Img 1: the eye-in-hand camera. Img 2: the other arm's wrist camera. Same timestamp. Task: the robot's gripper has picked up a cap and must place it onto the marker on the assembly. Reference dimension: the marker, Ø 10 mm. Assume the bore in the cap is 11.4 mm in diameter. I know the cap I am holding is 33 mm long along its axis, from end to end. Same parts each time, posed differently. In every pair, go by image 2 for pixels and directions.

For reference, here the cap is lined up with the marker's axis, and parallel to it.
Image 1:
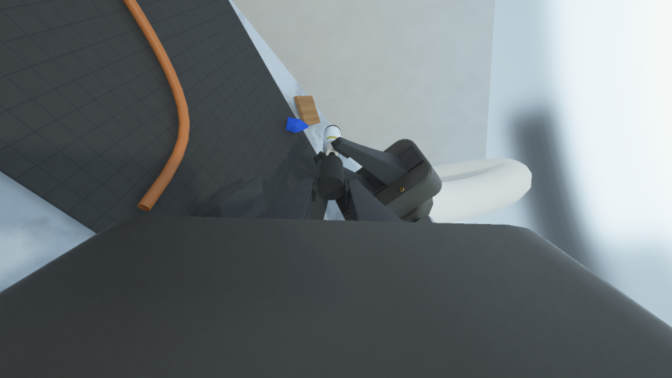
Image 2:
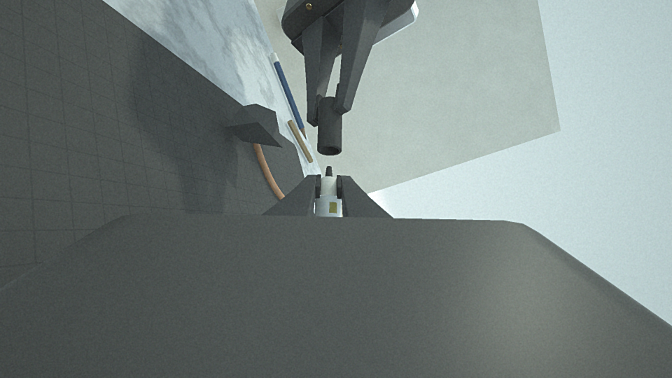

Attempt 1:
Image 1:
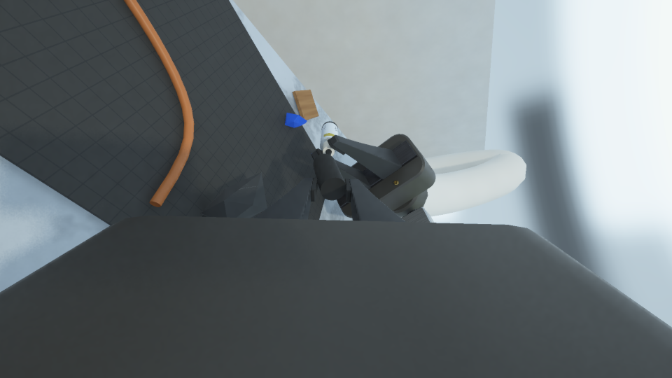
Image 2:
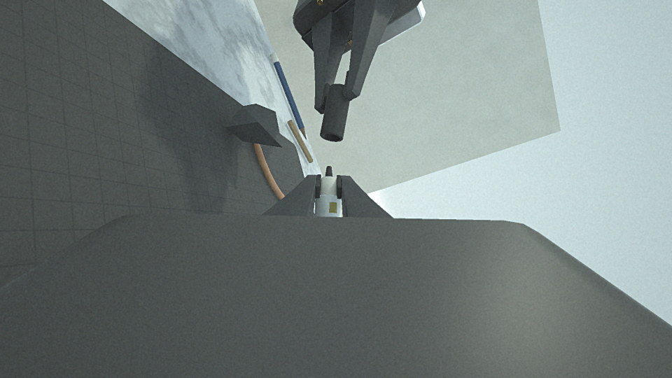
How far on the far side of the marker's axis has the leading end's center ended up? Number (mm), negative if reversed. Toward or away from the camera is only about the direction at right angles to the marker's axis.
4.8
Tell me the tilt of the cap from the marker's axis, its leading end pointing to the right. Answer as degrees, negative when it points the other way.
-8.9
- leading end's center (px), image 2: (331, 137)
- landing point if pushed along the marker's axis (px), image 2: (330, 169)
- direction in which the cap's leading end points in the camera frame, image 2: [-0.17, 0.97, -0.17]
